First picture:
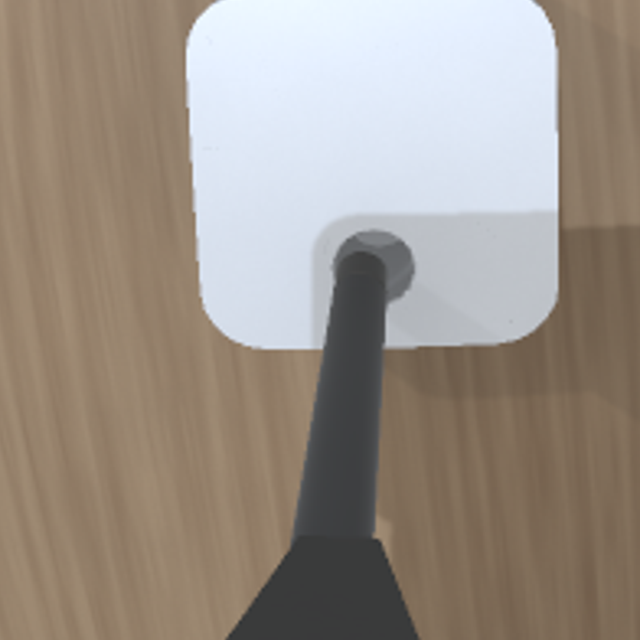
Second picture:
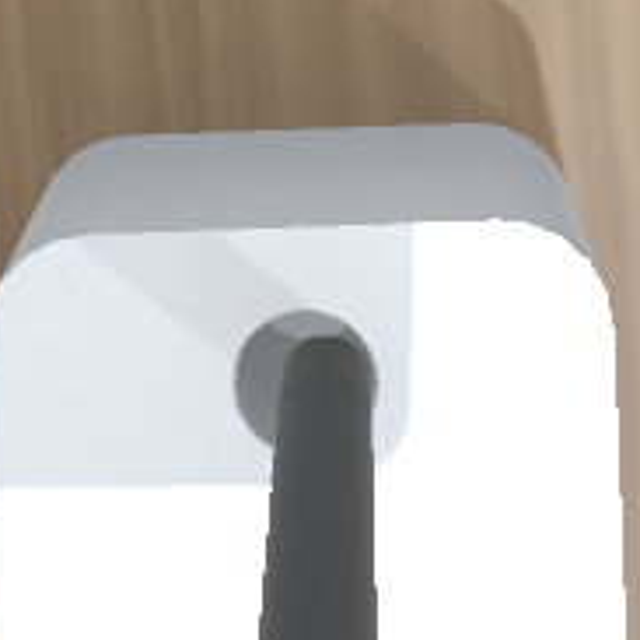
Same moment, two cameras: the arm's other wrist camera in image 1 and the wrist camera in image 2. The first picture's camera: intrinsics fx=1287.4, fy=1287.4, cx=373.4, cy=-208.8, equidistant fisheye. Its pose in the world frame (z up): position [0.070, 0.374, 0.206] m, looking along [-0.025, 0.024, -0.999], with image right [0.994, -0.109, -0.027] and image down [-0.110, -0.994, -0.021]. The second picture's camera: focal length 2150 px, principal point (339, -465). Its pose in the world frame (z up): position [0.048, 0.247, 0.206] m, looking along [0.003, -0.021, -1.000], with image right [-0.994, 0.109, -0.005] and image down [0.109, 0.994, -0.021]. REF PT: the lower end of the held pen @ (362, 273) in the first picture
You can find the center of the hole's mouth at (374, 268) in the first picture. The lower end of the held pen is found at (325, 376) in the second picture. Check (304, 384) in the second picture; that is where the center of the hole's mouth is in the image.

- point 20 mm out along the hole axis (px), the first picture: (369, 321)
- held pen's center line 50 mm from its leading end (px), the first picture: (345, 430)
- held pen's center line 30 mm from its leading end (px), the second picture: (320, 544)
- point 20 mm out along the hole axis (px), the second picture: (299, 489)
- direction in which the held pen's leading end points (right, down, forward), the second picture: [0.01, 0.02, 1.00]
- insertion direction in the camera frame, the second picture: [0.01, 0.02, 1.00]
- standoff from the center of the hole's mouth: 0 mm
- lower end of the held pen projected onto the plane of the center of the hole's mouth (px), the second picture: (325, 375)
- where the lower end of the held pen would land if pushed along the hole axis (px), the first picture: (362, 272)
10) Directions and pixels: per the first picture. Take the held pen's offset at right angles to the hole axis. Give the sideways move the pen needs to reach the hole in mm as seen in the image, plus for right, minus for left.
+2 mm
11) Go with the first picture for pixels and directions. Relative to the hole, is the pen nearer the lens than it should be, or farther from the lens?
Farther
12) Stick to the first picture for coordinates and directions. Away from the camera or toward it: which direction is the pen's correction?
Toward the camera.
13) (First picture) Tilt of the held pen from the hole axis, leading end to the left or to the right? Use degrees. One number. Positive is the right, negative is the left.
0
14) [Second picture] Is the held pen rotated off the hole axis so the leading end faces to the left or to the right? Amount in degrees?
0°
